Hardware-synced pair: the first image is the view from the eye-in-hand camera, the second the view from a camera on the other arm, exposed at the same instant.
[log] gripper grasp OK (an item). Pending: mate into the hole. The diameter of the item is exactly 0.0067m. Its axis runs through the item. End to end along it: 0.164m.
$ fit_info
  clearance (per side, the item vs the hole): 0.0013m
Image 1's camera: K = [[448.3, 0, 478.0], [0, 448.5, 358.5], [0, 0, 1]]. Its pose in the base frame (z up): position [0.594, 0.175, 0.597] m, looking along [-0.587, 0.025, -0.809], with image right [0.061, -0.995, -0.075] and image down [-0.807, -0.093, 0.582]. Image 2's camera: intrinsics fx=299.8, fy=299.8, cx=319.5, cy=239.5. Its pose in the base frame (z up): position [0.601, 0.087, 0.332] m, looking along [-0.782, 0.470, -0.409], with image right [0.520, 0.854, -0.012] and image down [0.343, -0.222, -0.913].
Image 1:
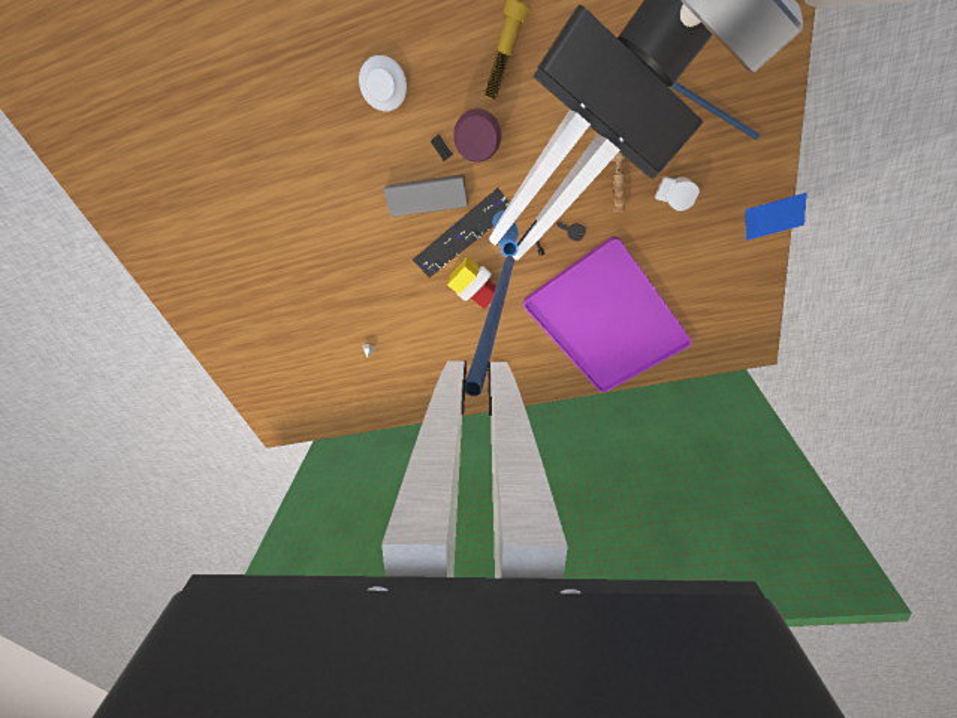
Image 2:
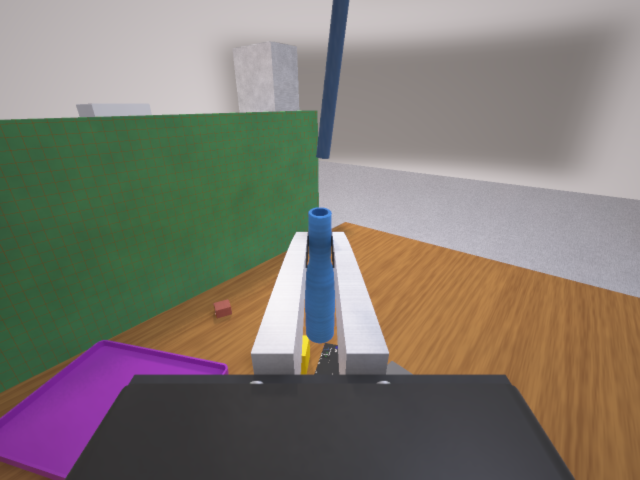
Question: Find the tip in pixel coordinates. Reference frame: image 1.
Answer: (509, 260)
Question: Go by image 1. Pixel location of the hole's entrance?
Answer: (509, 248)
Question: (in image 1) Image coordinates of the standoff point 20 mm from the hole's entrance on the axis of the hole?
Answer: (511, 256)
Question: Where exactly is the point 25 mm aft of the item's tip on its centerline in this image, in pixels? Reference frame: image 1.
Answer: (506, 271)
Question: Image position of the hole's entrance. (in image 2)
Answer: (320, 212)
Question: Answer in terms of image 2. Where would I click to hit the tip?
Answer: (322, 157)
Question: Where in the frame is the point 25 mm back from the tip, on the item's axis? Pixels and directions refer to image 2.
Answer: (329, 102)
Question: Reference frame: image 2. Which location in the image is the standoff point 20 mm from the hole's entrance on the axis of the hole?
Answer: (320, 177)
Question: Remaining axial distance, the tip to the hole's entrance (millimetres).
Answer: 30.1 mm
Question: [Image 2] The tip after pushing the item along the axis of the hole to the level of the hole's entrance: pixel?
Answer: (322, 211)
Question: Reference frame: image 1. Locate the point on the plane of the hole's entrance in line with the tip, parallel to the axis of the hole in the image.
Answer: (507, 248)
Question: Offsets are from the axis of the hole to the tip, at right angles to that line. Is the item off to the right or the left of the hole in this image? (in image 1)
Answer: The left
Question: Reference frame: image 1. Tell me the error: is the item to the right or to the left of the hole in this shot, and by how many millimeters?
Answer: To the left, 1.6 millimeters
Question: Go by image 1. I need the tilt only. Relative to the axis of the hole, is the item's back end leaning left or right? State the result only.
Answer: left
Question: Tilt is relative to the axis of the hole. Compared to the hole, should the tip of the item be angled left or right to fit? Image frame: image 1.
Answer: Left.
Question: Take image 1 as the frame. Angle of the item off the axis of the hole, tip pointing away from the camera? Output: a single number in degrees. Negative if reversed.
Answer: 2
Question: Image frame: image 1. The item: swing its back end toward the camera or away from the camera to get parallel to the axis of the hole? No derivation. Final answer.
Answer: away
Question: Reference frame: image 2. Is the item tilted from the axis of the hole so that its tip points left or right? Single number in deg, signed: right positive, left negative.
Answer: -7
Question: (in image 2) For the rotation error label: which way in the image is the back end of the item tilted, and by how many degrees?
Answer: Right, 7°
